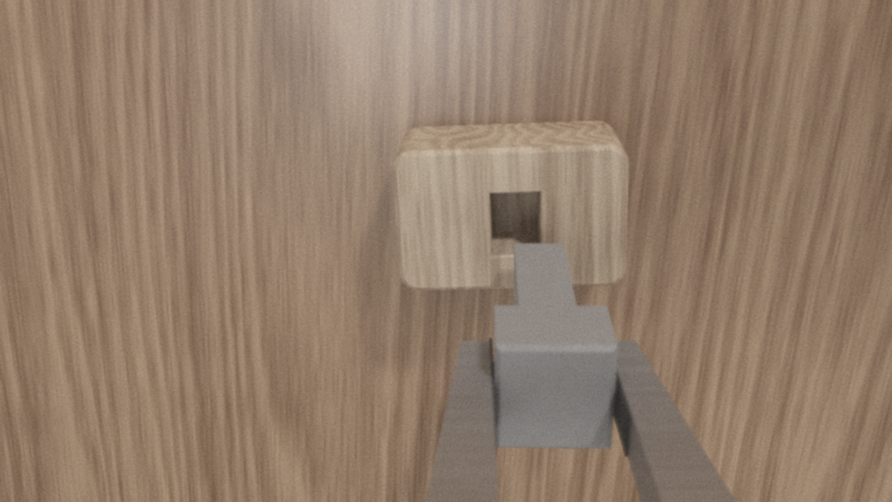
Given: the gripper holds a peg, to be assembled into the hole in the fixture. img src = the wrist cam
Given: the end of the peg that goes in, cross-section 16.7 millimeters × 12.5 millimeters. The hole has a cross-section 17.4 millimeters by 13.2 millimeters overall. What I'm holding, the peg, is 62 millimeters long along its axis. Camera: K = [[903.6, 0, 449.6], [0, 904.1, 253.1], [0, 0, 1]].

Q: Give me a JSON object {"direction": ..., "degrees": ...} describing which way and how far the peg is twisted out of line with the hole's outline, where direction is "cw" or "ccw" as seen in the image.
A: {"direction": "cw", "degrees": 2}

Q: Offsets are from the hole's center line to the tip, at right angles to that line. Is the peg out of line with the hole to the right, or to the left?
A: right

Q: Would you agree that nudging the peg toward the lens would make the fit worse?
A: No

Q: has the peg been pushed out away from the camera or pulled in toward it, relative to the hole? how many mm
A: pushed out away from the camera, 11.4 mm
